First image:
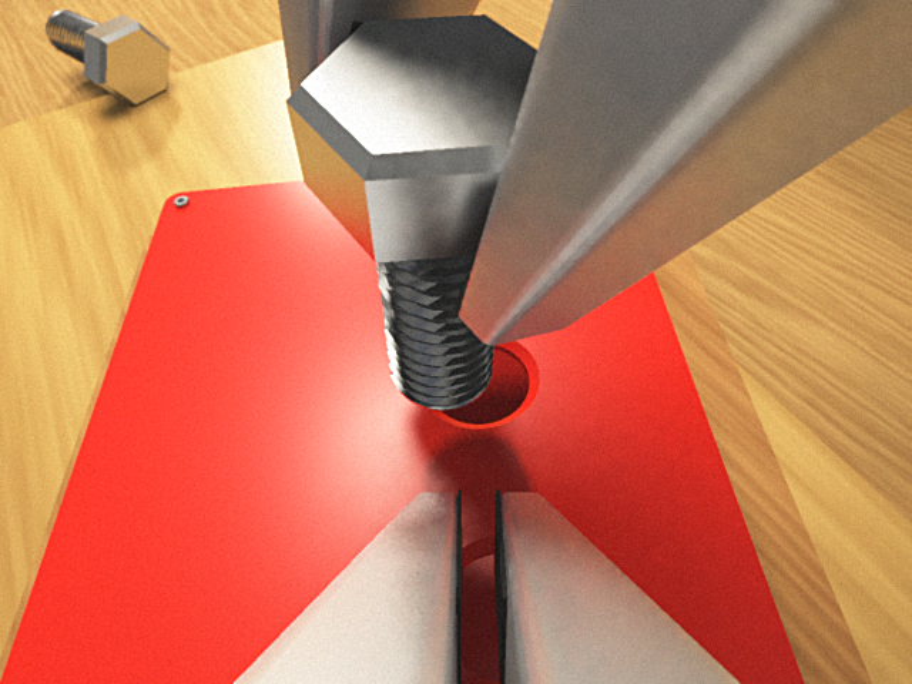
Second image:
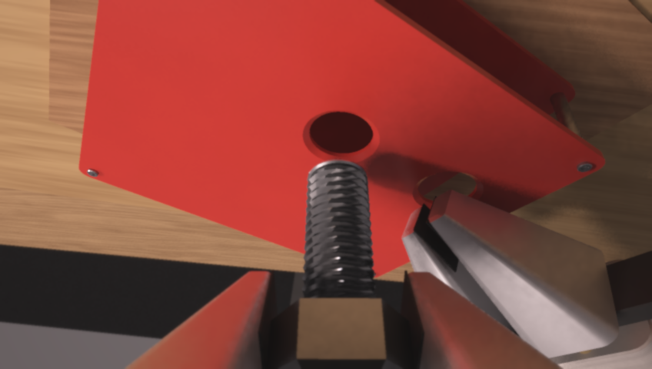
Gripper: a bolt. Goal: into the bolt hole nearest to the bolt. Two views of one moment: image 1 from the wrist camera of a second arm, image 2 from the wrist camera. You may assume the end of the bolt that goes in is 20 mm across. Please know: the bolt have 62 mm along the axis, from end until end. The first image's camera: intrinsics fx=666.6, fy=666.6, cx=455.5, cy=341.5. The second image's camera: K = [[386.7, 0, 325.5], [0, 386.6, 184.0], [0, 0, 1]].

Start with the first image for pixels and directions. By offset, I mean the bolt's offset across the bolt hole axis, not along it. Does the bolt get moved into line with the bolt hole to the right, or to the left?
right
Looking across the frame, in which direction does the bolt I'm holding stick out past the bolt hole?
To the left.
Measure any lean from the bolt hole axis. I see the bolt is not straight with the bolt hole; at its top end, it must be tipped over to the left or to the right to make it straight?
It must be tipped to the left.
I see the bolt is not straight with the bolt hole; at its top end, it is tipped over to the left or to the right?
It is tipped to the right.
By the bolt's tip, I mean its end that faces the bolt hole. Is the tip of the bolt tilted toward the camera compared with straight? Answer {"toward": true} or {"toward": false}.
{"toward": false}
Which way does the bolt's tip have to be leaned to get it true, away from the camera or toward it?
Toward
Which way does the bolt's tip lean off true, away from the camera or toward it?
Away
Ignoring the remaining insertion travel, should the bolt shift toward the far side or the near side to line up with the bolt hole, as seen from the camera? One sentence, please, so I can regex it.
It should shift toward the far side.
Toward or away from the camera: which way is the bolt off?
Toward the camera
